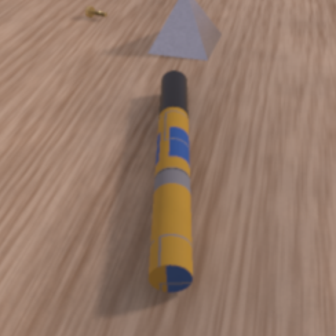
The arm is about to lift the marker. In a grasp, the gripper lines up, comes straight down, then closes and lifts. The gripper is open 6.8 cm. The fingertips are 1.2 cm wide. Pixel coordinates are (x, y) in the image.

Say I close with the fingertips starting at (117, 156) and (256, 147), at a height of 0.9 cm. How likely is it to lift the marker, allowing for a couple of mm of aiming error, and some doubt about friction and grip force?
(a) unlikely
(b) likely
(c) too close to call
c
